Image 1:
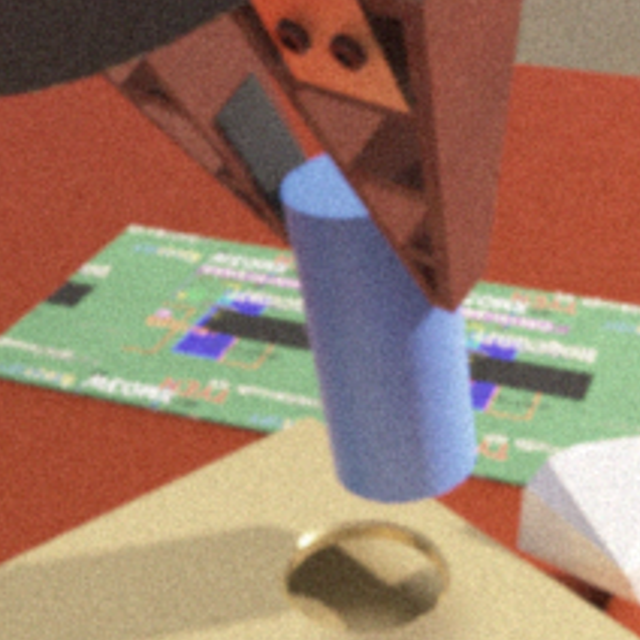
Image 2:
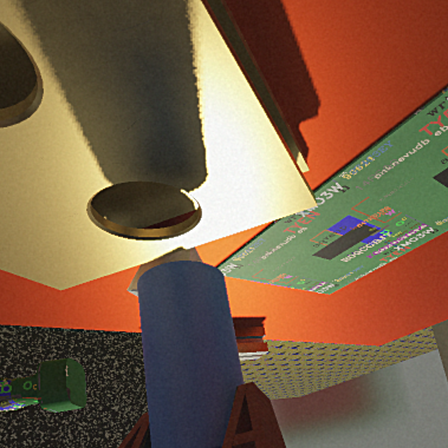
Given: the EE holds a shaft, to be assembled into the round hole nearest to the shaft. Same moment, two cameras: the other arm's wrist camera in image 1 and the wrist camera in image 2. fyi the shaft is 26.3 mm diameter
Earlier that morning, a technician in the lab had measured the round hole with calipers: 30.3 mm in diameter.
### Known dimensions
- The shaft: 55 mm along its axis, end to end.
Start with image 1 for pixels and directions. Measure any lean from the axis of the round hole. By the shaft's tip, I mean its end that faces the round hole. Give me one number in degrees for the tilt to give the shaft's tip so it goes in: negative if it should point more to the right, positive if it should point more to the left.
+7°

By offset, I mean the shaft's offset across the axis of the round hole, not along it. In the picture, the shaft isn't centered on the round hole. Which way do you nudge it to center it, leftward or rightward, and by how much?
Leftward, 7.4 mm

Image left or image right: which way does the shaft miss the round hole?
Image right

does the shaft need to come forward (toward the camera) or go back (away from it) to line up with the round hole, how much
forward, 9.0 mm

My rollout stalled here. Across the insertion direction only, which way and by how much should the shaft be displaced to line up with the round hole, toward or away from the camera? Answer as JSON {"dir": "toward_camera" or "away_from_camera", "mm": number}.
{"dir": "toward_camera", "mm": 9.0}

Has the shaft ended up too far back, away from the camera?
Yes
